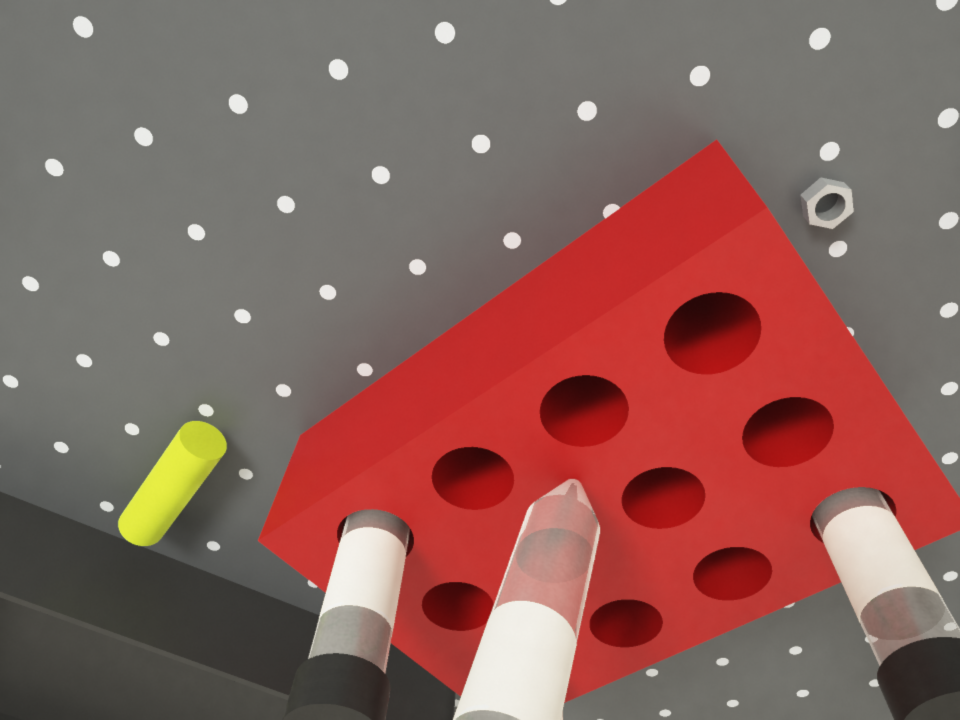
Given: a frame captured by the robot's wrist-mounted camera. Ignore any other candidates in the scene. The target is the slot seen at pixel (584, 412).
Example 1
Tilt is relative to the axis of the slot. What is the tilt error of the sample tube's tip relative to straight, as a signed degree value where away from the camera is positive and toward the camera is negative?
+6°
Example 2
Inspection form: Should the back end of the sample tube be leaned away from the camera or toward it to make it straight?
The back end should be leaned 6° away from the camera.
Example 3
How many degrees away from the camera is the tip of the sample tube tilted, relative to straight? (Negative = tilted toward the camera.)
6°
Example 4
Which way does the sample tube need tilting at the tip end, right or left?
Left
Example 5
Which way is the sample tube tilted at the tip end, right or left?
Right
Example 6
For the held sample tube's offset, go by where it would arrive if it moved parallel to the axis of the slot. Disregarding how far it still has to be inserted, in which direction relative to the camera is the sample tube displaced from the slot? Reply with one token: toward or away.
away
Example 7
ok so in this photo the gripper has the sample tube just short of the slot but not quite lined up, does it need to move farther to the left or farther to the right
farther to the right
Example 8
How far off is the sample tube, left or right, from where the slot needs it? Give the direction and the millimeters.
3.8 mm left
